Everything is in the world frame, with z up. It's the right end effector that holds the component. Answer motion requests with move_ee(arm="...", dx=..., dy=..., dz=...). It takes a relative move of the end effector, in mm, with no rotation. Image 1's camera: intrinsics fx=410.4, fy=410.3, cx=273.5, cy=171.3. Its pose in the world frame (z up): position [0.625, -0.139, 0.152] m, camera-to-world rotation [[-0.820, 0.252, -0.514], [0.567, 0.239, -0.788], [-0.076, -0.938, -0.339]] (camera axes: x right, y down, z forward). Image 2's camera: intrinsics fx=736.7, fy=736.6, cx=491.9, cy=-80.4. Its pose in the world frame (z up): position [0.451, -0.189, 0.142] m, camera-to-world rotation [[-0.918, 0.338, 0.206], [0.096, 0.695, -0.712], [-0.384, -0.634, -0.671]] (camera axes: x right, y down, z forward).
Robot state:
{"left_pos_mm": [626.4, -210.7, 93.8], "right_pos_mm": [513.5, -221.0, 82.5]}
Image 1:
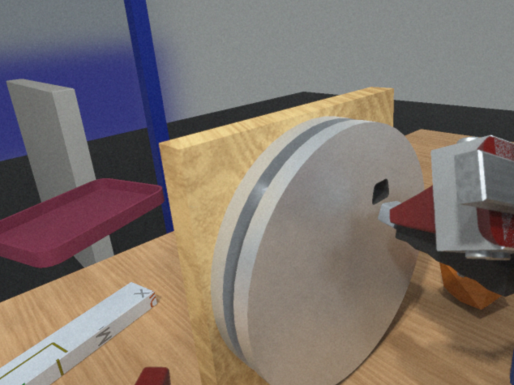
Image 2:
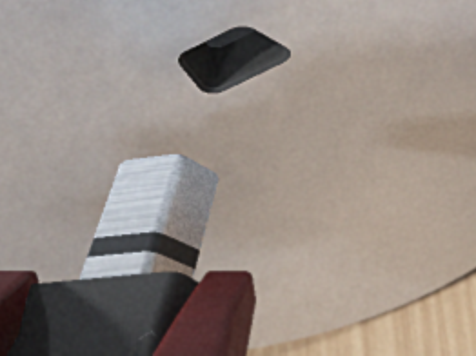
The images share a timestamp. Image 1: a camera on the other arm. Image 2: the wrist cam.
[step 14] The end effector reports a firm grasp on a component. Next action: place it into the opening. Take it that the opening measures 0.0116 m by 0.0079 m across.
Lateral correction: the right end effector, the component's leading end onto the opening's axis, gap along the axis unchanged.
move_ee(arm="right", dx=-9.7, dy=-1.4, dz=2.0)
